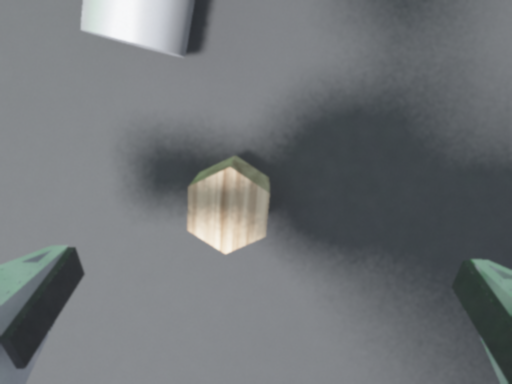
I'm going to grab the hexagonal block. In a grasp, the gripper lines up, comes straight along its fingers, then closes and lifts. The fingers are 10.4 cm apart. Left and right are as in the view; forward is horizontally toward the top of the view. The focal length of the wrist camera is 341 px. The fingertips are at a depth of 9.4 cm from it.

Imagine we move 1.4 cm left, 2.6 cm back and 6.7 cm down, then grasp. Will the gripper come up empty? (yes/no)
yes

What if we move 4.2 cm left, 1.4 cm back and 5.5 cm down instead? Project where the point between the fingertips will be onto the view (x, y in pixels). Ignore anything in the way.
(171, 231)

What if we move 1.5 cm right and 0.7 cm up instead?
(324, 281)
